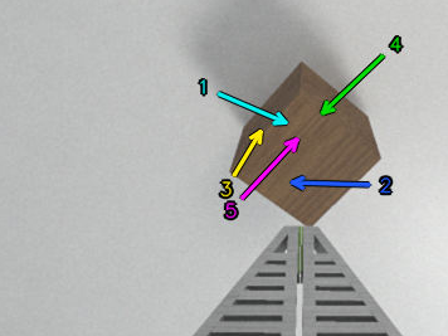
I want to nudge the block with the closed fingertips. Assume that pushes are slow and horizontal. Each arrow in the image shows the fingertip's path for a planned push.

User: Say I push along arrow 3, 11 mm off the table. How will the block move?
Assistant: It slides, and turns clockwise by about 10° (seen from above).
